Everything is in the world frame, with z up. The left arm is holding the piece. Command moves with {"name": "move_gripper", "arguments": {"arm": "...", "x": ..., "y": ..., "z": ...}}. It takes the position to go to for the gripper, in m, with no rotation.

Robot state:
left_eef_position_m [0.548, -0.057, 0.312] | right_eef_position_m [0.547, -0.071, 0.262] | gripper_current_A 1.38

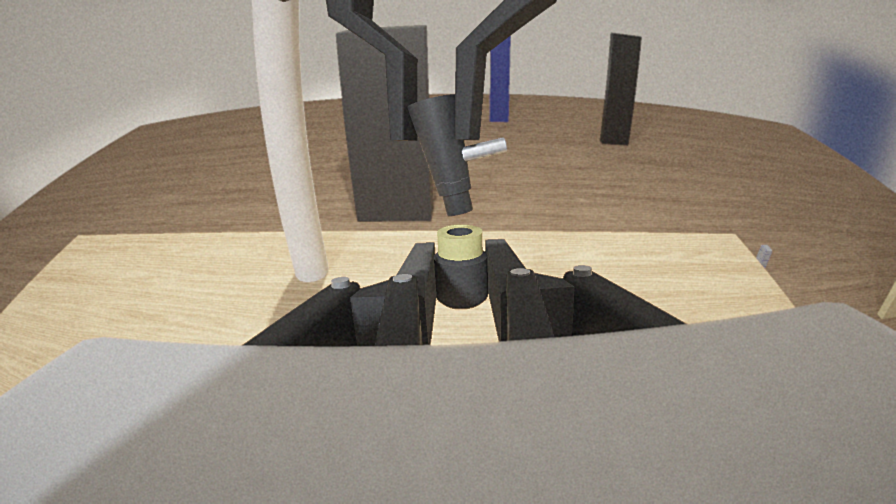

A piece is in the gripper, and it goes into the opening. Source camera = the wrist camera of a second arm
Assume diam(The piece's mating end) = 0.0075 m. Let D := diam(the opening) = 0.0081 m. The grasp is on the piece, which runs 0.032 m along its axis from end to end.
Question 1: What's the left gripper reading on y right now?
-0.057
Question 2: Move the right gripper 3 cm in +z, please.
{"name": "move_gripper", "arguments": {"arm": "right", "x": 0.547, "y": -0.071, "z": 0.292}}
